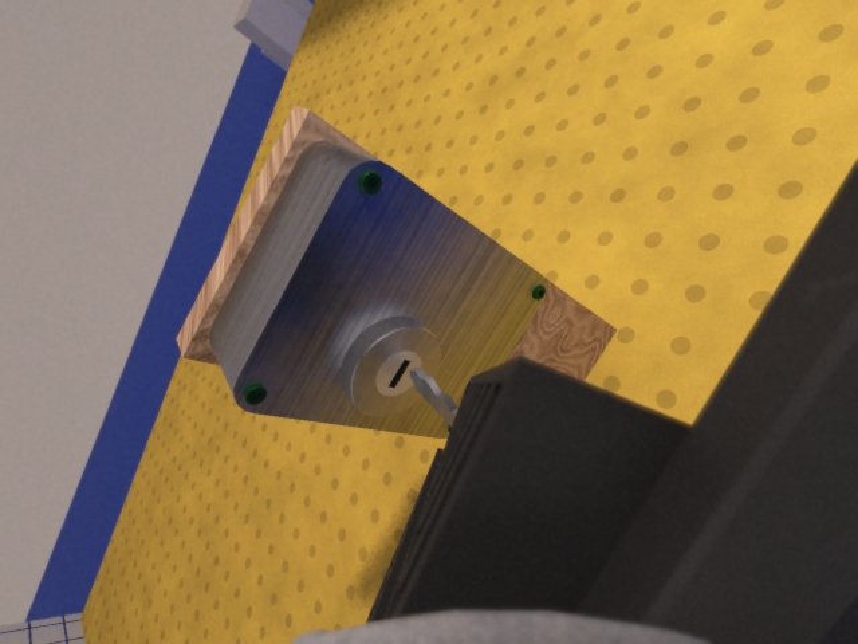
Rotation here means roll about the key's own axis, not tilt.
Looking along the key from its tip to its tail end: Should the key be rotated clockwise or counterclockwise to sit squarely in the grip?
Counterclockwise
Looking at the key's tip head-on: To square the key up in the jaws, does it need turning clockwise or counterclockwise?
Counterclockwise
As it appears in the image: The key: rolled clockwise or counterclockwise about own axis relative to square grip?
Counterclockwise
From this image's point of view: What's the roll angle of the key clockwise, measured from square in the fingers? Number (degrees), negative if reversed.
-32
